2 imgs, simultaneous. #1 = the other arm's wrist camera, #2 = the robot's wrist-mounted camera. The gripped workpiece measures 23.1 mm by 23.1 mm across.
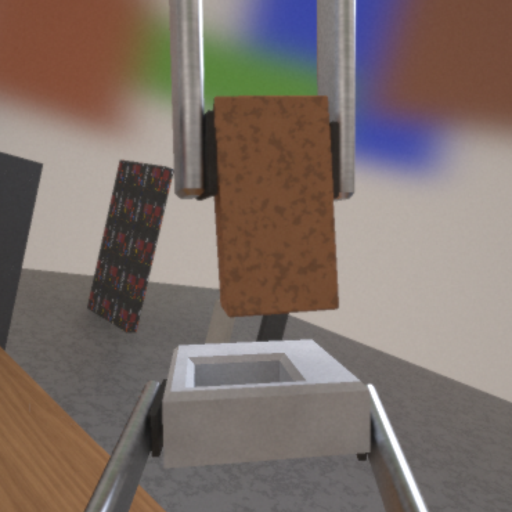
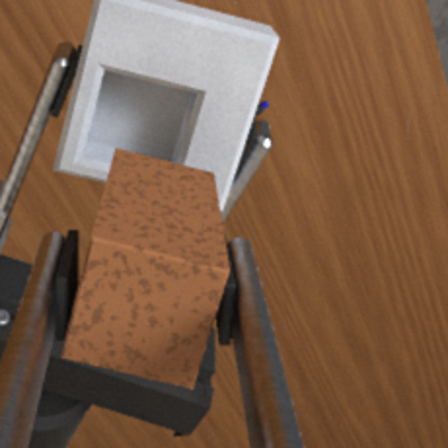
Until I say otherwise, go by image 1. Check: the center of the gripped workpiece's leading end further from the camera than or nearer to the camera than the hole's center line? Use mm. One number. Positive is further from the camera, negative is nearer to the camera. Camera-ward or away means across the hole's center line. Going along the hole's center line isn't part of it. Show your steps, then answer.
Image 1: tip at [274, 308], hole at [241, 367]
Image 2: tip at [152, 205], hole at [138, 128]
Let g be the gap along the axis, d the offset away from image 1's camera, and s the offset to the right in image 1
s ≈ 8.1 mm
In image 1 it looks 13.1 mm out along the axis: 0.96 g + 0.27 d - 0.01 s = 13.1
In image 2 it looks 17.5 mm out along the axis: 0.35 g - 0.89 d + 0.28 s = 17.5
Solving: g = 16.7 mm, d = -10.5 mm
Answer: -10.5
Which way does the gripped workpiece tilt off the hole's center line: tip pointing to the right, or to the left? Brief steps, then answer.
Tip at [274, 308]
30 mm back along its center line: [266, 175]
If it were straight, that would be at [272, 174]
The difference has a component of 5.9 px to the left
At about 4.47 px/mm, that's 5.9 / 4.47 = 1.3 mm
Its rear end leans asin(1.3 / 30) = 2° that way, so its tip points to the right
Answer: right
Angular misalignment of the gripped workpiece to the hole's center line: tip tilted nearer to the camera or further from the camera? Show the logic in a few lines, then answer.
If it were straight, the gripped workpiece would be seen about 82° from end-on
It's seen about 84° from end-on
Its rear end leans 84 - 82 = 2° further from the camera, so its tip points nearer to the camera
Answer: nearer
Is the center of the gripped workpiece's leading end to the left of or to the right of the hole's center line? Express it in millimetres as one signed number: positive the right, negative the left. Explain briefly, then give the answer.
Tip at [274, 308], hole at [241, 367]
Gap along the axis ≈ 16.5 mm
Pushed straight in, it lands at [275, 379]
Its miss has a component of 33.8 px to the right
Scale that way ≈ 4.14 px/mm
Offset = 33.8 / 4.14 = 8.2 mm
Answer: 8.2
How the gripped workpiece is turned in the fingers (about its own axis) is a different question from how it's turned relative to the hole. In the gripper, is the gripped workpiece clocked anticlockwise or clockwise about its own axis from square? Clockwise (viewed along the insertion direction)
clockwise
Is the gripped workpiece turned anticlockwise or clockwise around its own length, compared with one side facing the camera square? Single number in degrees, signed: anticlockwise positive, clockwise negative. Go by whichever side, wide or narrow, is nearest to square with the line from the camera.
10
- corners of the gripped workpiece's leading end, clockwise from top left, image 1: [222, 307], [309, 301], [336, 309], [229, 317]
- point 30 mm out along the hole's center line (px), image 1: [239, 248]
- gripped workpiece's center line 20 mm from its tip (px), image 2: [149, 247]
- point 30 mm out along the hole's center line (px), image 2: [134, 179]
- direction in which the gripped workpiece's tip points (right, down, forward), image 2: [0.03, -0.22, 0.97]
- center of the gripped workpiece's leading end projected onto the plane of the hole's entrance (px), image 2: [153, 175]
